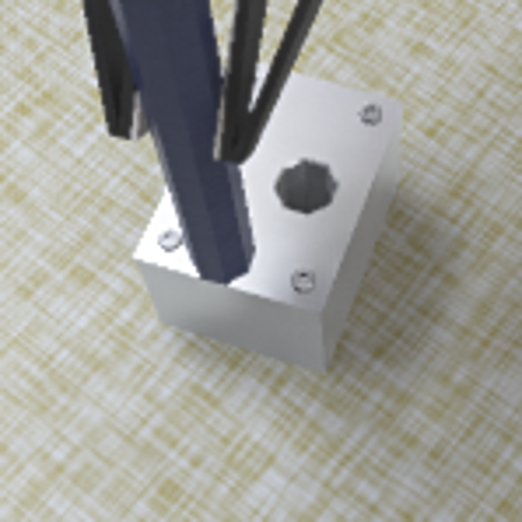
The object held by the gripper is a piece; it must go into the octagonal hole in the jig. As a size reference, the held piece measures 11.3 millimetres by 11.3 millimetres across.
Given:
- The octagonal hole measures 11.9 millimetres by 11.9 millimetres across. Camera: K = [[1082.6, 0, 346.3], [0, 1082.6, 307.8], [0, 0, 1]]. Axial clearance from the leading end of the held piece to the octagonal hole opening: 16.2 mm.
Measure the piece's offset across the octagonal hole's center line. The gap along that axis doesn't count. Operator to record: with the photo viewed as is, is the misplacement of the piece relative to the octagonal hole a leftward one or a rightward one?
Leftward
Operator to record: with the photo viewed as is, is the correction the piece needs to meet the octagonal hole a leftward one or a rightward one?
Rightward
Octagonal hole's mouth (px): (306, 185)
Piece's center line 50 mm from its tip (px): (182, 89)
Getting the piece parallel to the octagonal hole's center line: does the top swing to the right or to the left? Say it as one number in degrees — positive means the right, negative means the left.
0
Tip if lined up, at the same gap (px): (302, 141)
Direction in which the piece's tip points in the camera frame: [0.01, 0.43, 0.90]
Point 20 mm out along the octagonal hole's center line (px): (301, 130)
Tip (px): (222, 255)
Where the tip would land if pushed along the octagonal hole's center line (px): (232, 294)
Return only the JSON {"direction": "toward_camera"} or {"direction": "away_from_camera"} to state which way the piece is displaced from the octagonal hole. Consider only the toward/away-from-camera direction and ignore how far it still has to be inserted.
{"direction": "toward_camera"}
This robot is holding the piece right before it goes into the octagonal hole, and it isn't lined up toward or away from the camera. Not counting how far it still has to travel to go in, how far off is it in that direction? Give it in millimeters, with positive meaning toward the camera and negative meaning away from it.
+22.1 mm
